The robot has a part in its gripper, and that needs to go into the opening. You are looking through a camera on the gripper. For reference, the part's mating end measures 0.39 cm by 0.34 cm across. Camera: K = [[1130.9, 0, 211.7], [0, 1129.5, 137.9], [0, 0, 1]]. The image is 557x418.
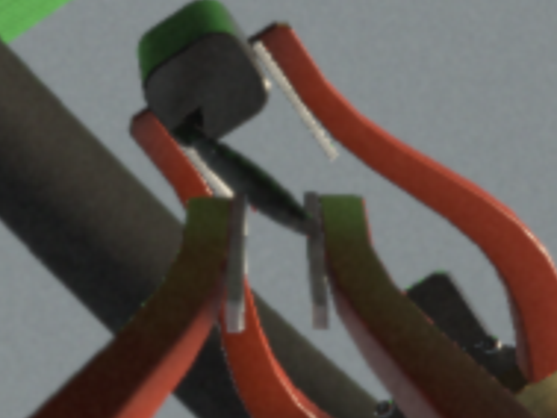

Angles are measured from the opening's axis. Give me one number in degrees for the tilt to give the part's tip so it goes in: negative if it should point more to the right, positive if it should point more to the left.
-13°

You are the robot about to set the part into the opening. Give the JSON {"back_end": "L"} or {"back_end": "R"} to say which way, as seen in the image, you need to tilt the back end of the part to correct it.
{"back_end": "L"}

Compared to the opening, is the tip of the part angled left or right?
Left.

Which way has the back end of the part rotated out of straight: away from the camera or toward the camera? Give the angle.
Toward the camera, 6°

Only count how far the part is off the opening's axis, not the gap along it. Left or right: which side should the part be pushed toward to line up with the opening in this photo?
right

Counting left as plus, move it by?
-3.3 mm

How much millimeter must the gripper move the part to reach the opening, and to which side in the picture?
3.3 mm to the right
